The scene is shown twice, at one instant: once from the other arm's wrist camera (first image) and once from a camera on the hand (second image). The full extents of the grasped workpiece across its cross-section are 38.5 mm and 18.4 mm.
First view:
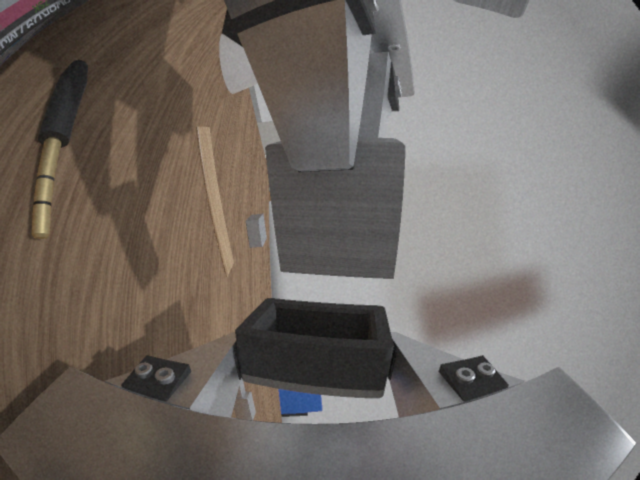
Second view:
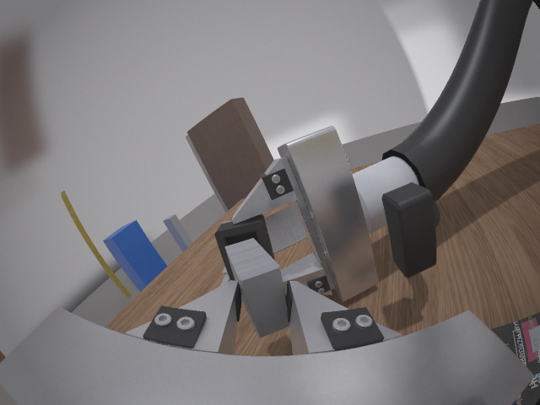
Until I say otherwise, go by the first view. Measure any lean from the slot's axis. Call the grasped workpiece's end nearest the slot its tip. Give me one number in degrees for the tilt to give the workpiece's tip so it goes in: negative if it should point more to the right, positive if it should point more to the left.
+3°
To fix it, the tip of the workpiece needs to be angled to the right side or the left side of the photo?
It needs to be angled to the left side.
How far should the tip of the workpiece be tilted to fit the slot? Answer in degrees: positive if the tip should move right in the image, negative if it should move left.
-3°
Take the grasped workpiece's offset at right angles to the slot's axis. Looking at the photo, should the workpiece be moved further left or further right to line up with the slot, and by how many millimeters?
Further left, 7.5 mm
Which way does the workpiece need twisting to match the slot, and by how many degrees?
Counterclockwise, 2°
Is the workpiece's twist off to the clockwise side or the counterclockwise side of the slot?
clockwise
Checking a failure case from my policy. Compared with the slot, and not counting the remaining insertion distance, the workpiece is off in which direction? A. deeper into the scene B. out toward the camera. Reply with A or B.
B
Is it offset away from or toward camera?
Toward
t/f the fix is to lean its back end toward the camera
false
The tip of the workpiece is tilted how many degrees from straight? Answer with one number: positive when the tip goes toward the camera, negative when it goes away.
-19°
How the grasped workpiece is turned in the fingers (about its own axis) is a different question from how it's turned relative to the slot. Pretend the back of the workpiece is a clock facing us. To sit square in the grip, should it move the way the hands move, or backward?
It should move the way the hands move, 13°.
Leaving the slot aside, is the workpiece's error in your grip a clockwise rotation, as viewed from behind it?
No
